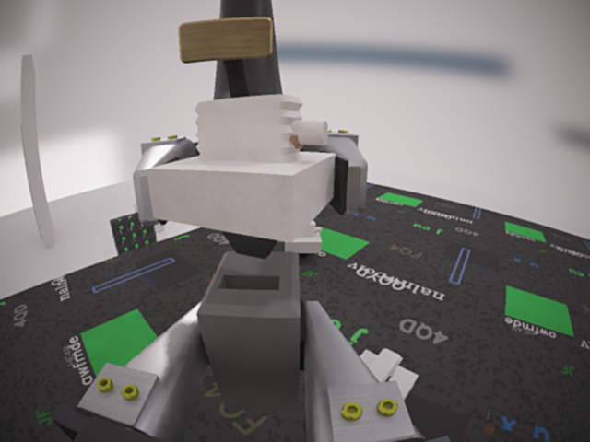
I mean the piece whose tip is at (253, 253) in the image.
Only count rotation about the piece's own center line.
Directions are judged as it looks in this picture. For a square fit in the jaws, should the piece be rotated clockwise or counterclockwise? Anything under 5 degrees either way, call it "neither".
counterclockwise
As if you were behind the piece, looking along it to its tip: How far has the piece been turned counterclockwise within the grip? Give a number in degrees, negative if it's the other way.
-30
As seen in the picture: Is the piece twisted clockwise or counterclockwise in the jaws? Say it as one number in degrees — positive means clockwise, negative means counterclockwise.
30
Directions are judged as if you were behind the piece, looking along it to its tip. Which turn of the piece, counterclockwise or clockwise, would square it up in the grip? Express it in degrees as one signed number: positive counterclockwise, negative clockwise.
30
